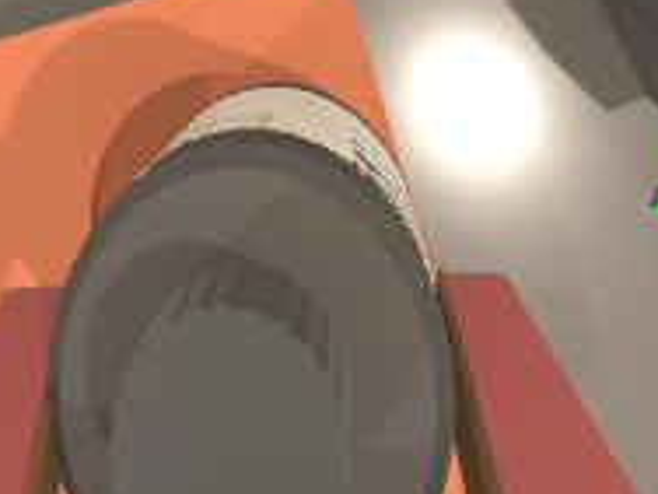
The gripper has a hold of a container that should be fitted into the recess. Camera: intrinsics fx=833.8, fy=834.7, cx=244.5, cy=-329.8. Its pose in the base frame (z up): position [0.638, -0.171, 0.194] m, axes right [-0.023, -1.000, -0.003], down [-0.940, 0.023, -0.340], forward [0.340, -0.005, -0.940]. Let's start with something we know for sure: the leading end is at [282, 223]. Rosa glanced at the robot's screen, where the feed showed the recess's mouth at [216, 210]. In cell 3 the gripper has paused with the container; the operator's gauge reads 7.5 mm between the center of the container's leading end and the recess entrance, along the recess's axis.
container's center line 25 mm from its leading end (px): [269, 277]
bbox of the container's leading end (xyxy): [169, 95, 399, 363]
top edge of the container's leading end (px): [280, 94]
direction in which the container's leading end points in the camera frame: [0.11, 0.33, 0.94]
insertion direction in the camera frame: [0.00, 0.34, 0.94]
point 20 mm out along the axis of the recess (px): [211, 247]
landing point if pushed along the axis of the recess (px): [280, 210]
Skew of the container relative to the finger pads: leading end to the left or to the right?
right
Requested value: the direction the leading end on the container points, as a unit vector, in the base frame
[0.00, -0.11, -0.99]
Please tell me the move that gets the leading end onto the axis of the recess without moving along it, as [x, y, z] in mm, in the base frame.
[0.3, 10.9, 0.0]
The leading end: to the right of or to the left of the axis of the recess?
right
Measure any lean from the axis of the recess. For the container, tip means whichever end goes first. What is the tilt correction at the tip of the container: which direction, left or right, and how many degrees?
Left, 6°
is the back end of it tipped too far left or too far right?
left
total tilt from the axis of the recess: 6 degrees
